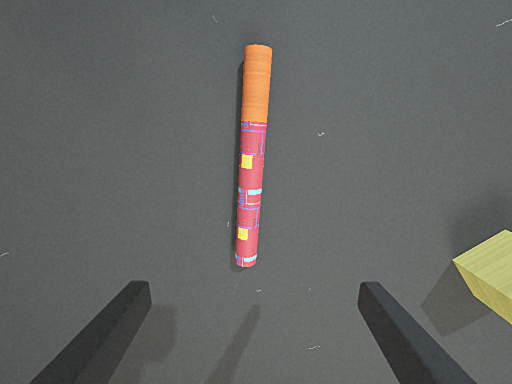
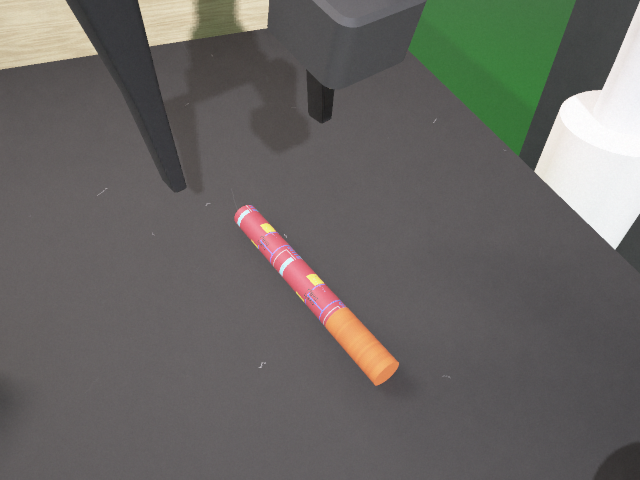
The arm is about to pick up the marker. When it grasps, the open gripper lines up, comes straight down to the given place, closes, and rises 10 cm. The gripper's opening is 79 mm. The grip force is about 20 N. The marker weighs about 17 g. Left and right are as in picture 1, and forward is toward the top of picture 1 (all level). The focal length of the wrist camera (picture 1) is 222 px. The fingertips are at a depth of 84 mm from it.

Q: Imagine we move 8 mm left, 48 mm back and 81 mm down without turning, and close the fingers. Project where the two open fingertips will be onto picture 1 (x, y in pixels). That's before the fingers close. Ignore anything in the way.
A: (194, 271) and (295, 272)

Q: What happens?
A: The fingers miss it, and close on air.

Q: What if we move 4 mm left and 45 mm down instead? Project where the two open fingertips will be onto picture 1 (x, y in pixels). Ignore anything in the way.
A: (179, 237) and (317, 237)
